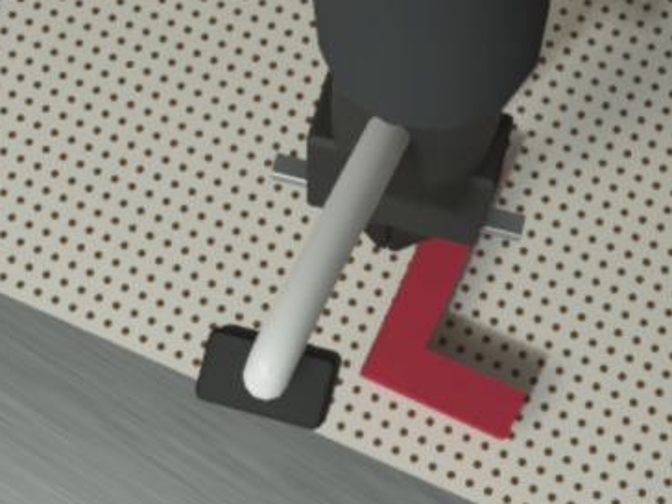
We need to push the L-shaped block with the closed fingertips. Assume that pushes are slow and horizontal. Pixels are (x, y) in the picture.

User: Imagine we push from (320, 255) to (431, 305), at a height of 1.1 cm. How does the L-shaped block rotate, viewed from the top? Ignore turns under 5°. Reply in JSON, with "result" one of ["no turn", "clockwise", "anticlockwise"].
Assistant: {"result": "no turn"}
